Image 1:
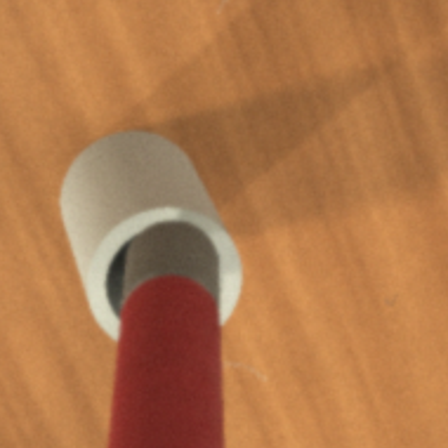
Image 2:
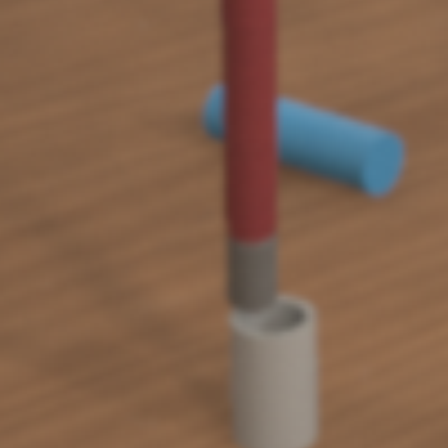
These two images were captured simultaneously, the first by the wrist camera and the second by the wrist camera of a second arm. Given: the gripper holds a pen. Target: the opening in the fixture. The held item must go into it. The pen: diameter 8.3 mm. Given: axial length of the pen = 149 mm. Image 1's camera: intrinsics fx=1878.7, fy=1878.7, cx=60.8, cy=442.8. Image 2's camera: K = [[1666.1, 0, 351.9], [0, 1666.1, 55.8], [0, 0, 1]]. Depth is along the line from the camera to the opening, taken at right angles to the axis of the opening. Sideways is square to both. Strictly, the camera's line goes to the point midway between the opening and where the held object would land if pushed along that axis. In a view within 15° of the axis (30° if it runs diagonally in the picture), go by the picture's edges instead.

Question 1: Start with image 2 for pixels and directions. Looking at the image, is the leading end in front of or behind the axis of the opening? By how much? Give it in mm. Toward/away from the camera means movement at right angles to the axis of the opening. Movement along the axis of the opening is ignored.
in front, 0.8 mm

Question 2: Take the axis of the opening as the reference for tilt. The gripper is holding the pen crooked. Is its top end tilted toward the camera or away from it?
toward

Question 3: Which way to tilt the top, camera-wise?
Away from the camera.

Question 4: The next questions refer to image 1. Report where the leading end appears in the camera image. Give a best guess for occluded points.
(172, 260)

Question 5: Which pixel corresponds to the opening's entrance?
(164, 282)

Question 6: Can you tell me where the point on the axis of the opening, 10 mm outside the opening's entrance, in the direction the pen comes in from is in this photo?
(182, 325)

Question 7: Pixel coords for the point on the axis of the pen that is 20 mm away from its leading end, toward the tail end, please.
(169, 346)

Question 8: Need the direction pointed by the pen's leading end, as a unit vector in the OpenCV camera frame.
[0.06, -0.43, 0.90]

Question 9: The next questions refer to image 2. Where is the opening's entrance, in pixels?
(273, 316)

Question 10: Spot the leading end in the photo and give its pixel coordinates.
(252, 301)

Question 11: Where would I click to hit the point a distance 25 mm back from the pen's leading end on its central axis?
(250, 176)

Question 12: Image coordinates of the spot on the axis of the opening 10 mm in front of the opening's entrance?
(272, 262)

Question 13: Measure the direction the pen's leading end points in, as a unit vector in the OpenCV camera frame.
[-0.02, 0.86, 0.51]

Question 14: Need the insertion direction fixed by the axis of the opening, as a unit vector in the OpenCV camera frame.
[0.00, 0.94, 0.35]

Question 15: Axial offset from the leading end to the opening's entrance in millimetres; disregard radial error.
3.4 mm

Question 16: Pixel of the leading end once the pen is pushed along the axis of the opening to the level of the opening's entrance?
(252, 319)

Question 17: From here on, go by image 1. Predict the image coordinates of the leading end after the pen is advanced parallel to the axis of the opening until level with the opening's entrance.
(166, 246)
